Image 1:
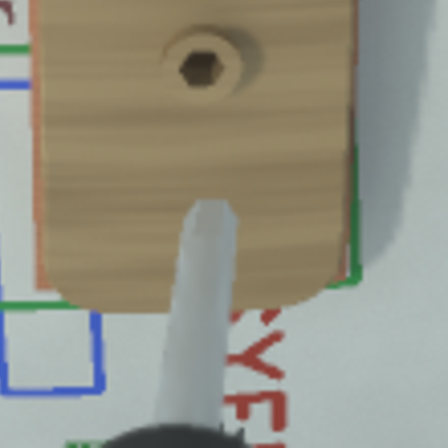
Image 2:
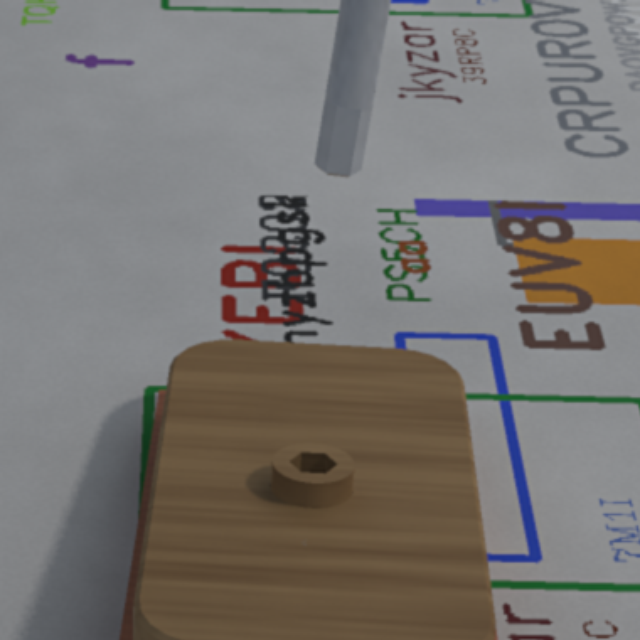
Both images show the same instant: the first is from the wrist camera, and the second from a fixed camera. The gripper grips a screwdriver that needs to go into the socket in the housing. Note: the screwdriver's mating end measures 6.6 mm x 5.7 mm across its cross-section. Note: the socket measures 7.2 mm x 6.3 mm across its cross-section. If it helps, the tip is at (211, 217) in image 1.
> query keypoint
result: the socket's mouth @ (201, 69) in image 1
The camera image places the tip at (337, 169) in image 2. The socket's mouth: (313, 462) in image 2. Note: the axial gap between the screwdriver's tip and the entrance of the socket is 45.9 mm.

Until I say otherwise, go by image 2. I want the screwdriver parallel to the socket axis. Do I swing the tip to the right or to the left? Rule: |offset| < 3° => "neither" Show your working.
Tip at (337, 169)
20 mm back along its center line: (361, 28)
If it were straight, that would be at (348, 26)
The difference has a component of 13.0 px to the right
At about 7.55 px/mm, that's 13.0 / 7.55 = 1.7 mm
Its tail end leans asin(1.7 / 20) = 5° that way, so its tip points to the left
Answer: right
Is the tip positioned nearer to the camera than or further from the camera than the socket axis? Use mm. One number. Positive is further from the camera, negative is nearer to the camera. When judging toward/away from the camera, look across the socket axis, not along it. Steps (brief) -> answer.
Image 2: tip at (337, 169), socket at (313, 462)
Image 1: tip at (211, 217), socket at (201, 69)
Let g be the gap along the axis, d the offset away from image 2's camera, and s the offset to the right in image 2
s ≈ 0.3 mm
In image 2 it looks 40.6 mm out along the axis: 0.88 g + 0.48 d = 40.6
In image 1 it looks 19.8 mm out along the axis: 0.42 g + 0.9 d - 0.1 s = 19.8
Solving: g = 45.8 mm, d = 0.7 mm
Answer: 0.7
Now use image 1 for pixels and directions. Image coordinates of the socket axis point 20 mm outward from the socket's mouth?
(206, 124)
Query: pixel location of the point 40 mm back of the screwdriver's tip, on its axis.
(189, 397)
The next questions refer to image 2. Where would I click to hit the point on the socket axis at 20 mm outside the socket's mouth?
(322, 341)
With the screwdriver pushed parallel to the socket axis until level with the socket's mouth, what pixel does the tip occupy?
(315, 460)
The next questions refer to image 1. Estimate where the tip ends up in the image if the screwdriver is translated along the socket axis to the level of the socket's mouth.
(199, 73)
